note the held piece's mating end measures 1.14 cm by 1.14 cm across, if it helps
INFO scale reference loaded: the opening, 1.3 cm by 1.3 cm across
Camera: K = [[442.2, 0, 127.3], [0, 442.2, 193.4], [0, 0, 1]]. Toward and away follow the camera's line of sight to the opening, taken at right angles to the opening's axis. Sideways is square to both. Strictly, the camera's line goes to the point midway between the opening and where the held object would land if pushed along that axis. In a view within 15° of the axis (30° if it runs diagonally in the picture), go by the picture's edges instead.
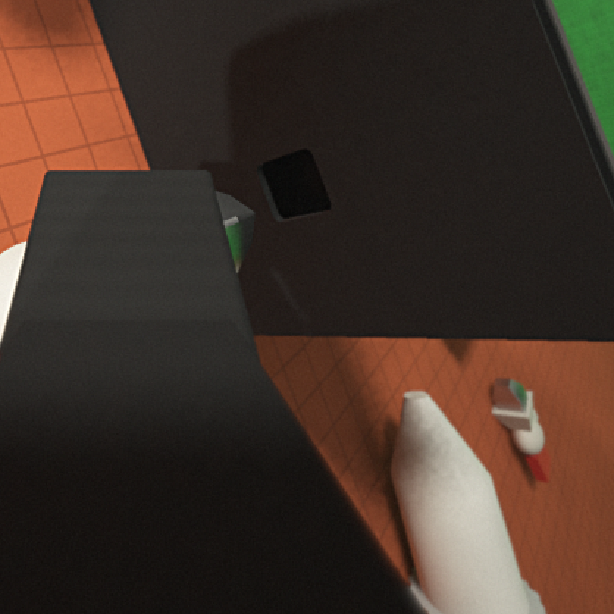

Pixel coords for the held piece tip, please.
[239, 219]
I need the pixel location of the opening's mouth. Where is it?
[291, 186]
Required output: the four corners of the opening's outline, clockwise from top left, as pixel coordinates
[254, 165], [309, 146], [333, 210], [275, 223]
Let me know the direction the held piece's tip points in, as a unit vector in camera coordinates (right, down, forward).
[0.87, -0.30, 0.39]
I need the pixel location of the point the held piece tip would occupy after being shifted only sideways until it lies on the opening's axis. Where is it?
[203, 228]
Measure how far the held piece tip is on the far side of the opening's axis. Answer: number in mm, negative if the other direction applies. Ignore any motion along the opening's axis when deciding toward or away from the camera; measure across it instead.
-7.4
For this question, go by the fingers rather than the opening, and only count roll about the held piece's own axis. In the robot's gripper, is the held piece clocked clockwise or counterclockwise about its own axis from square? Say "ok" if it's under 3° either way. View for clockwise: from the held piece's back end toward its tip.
Counterclockwise
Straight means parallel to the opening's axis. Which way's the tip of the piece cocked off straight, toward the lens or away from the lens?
Toward
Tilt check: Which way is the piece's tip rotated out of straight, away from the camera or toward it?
The tip is rotated 16° toward the camera.
